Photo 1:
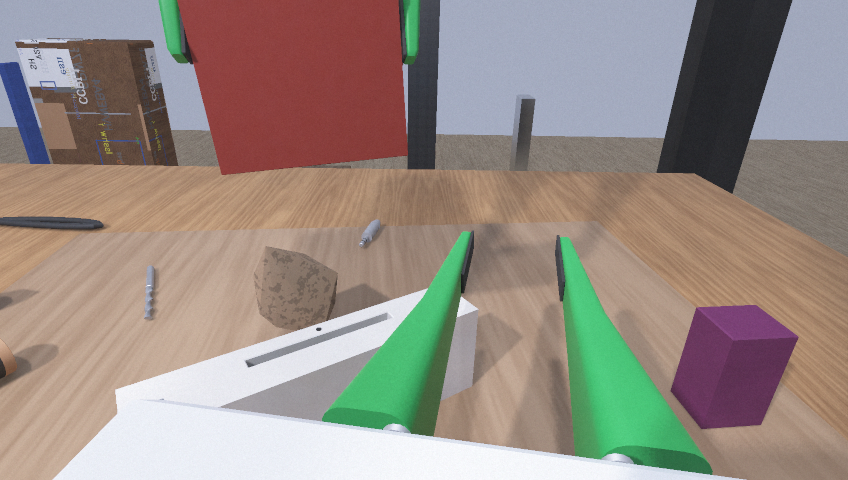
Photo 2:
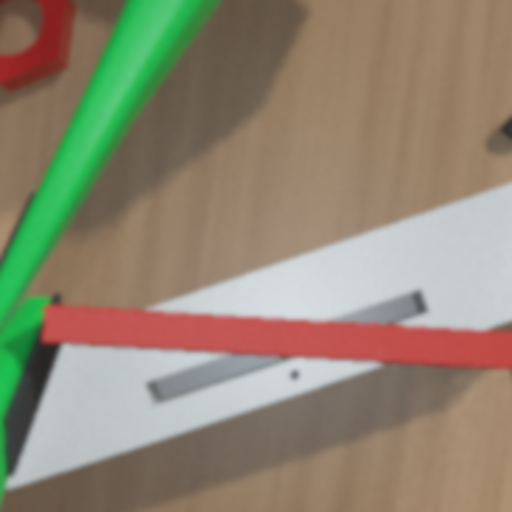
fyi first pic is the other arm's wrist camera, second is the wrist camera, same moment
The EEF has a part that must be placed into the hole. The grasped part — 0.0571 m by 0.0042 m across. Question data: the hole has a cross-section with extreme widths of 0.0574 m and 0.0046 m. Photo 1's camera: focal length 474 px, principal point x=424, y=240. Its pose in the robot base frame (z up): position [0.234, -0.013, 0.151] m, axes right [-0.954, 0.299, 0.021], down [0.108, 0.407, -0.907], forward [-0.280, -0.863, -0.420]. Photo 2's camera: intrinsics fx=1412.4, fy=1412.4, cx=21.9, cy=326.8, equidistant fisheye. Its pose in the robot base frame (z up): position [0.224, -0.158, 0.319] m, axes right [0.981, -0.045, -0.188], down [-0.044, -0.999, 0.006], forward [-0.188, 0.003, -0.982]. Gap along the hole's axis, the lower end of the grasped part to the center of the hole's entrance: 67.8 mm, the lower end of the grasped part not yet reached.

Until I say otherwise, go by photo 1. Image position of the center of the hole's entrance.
x=324, y=336

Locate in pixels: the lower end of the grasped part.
x=317, y=163

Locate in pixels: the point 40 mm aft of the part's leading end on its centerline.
x=296, y=23

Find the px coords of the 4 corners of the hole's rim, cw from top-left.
x=244, y=359, x=387, y=311, x=393, y=317, x=248, y=367

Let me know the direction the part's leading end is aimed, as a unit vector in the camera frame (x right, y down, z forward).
[0.05, 0.89, 0.46]

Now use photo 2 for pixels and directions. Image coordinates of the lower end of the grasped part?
x=270, y=342

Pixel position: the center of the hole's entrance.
x=286, y=348

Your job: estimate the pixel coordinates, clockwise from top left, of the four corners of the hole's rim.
x=144, y=383, x=420, y=290, x=427, y=312, x=152, y=405

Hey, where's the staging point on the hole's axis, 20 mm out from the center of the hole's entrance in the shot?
x=286, y=350

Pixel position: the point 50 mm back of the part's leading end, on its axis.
x=297, y=338

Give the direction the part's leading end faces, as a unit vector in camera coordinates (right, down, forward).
[0.11, 0.02, 0.99]

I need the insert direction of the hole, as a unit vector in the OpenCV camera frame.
[0.19, -0.01, 0.98]

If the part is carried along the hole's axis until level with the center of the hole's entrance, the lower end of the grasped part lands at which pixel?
x=274, y=336

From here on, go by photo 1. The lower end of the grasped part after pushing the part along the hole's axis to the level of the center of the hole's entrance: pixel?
x=330, y=339

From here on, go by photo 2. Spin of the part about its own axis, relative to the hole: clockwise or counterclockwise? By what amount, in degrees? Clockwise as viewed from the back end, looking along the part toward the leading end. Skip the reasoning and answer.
clockwise, 22°

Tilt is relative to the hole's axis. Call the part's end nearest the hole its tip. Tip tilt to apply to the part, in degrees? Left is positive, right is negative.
-4°

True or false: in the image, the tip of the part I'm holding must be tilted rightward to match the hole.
True

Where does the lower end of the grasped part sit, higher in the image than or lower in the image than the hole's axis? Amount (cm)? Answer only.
higher, 0.23 cm

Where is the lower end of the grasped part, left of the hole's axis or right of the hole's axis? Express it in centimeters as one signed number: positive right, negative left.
-0.23

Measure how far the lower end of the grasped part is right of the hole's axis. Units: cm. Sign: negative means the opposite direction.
-0.23

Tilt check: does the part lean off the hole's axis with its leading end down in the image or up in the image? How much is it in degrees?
down, 1°

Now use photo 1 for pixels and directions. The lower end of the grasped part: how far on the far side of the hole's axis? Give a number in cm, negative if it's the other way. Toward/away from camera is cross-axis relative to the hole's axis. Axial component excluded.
-0.22

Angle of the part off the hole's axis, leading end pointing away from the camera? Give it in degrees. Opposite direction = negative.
2

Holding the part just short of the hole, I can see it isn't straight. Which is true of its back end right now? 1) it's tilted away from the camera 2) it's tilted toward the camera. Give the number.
2
